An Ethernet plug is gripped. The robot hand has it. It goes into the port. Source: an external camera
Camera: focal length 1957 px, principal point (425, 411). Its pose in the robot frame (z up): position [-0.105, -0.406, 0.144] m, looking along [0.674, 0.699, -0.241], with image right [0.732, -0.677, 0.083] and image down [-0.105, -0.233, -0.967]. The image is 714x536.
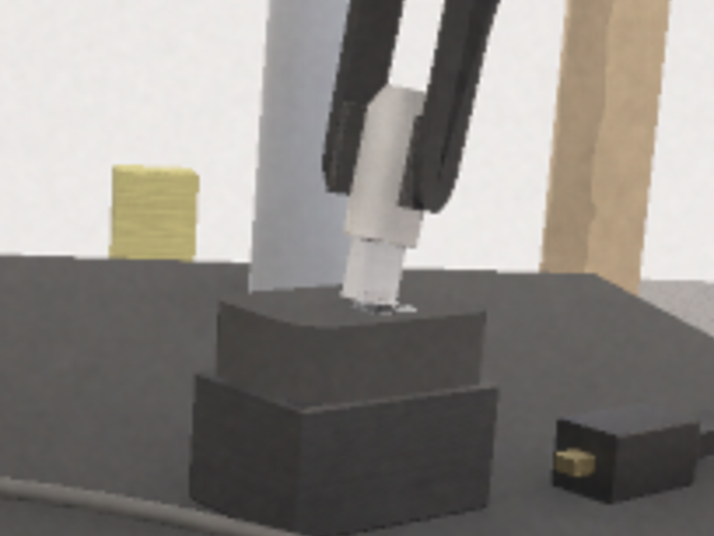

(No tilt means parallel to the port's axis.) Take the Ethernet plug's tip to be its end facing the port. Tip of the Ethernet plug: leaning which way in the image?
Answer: Left
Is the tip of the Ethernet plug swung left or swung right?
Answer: It's swung left.
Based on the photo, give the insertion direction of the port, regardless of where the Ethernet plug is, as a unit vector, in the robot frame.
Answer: [0.00, 0.00, -1.00]
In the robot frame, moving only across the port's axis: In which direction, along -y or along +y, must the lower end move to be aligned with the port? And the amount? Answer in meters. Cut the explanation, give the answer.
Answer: -y, 0.003 m
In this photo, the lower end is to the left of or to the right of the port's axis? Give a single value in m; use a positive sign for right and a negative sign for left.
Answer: -0.004
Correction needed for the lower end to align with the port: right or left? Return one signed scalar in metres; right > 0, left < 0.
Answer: 0.004
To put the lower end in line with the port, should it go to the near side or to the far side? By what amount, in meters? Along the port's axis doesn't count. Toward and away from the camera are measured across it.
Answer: Unclear from this view: probably between 0.009 m to the near side and 0.010 m to the far side. A closer look or another angle would help.
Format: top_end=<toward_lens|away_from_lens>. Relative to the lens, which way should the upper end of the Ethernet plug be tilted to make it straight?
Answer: top_end=toward_lens
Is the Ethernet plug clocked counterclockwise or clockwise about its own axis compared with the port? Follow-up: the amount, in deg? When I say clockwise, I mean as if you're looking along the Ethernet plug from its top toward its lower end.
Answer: Hard to tell from this view: somewhere between 36.0° clockwise and 1.0° clockwise. A closer look or another angle would help.
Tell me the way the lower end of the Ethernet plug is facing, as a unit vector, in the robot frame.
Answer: [-0.17, -0.01, -0.98]
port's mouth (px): (384, 308)
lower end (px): (367, 301)
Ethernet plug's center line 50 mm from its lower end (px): (408, 99)
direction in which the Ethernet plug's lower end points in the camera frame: [-0.20, 0.97, 0.11]
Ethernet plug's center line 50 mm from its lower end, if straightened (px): (383, 96)
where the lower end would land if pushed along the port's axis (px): (367, 306)
